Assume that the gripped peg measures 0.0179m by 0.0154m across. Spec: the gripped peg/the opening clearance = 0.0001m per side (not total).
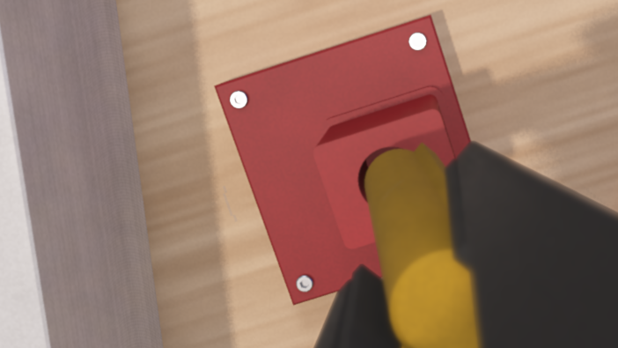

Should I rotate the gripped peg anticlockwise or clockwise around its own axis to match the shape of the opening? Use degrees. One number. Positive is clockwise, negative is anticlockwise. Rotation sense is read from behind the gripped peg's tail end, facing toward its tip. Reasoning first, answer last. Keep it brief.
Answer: Across its tip, its midline runs from (376, 210) to (422, 154)
Matched to the opening, that would run from (364, 194) to (433, 170)
So it's rolled about 32° anticlockwise
Answer: 32
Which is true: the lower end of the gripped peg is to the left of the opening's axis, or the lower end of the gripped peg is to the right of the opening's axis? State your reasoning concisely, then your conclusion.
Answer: Tip at (399, 182), opening at (391, 180)
Gap along the axis ≈ 6.8 mm
Pushed straight in, it lands at (399, 175)
Its miss has a component of 8.1 px to the right
Scale that way ≈ 4.33 px/mm
Offset = 8.1 / 4.33 = 1.9 mm
Answer: right
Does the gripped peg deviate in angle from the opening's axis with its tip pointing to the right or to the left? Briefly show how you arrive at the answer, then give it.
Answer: Tip at (399, 182)
50 mm back along its center line: (426, 251)
If it were straight, that would be at (392, 253)
The difference has a component of 34.0 px to the right
At about 6.28 px/mm, that's 34.0 / 6.28 = 5.4 mm
Its tail end leans asin(5.4 / 50) = 6° that way, so its tip points to the left
Answer: left
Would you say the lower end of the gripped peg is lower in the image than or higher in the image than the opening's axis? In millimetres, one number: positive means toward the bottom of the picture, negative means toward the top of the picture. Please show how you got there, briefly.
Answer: Tip at (399, 182), opening at (391, 180)
Gap along the axis ≈ 6.8 mm
Pushed straight in, it lands at (399, 175)
Its miss has a component of 4.3 px toward the top of the picture
Scale that way ≈ 4.24 px/mm
Offset = 4.3 / 4.24 = 1.0 mm
Answer: -1.0
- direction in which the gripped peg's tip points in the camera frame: [-0.10, -0.14, 0.98]
